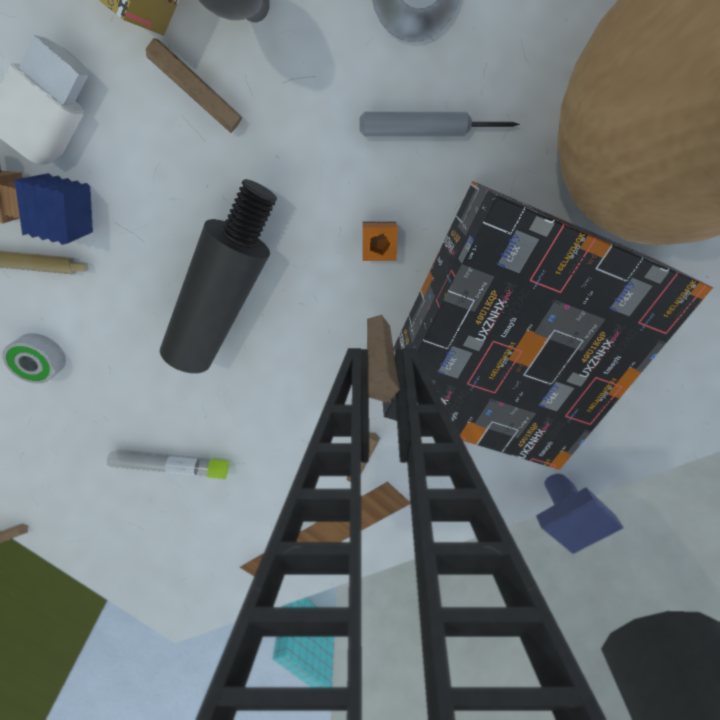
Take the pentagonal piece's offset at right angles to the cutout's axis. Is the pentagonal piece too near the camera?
No

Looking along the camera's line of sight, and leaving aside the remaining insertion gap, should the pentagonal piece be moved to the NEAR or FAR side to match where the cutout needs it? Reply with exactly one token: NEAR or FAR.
NEAR

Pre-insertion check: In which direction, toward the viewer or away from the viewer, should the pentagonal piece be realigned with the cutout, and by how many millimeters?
Toward the viewer, 9 mm

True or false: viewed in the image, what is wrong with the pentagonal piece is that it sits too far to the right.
False

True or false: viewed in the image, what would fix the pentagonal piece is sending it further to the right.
True

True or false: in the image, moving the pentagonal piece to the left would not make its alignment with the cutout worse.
False
